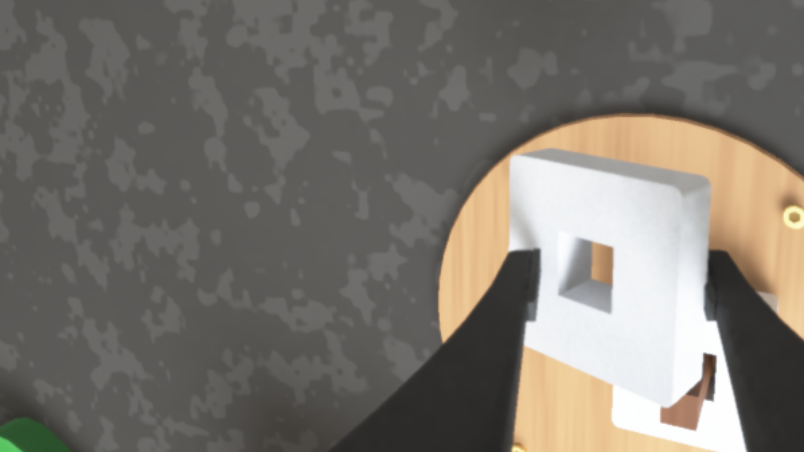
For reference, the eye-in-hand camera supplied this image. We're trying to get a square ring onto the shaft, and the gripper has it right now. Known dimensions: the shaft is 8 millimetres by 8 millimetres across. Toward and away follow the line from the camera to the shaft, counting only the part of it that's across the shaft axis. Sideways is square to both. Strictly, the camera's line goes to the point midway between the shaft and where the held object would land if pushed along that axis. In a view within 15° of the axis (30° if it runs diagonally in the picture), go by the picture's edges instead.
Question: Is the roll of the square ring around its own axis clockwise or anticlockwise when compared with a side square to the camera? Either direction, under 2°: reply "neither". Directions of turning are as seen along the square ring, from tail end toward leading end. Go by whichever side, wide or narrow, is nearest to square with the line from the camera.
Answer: clockwise
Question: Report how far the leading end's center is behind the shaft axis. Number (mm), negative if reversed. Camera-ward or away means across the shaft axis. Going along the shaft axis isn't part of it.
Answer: -32.5
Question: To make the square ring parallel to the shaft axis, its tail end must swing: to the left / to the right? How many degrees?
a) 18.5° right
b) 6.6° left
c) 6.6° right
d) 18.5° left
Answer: a
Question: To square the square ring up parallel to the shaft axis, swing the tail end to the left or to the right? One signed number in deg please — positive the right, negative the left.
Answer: +18.5
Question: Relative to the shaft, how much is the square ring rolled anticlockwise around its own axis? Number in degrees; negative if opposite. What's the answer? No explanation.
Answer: +1.1
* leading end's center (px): (617, 256)
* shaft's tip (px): (678, 410)
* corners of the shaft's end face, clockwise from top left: (660, 389), (698, 397), (696, 431), (659, 422)
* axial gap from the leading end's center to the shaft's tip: 13.8 mm
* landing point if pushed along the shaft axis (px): (636, 231)
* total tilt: 19.0°
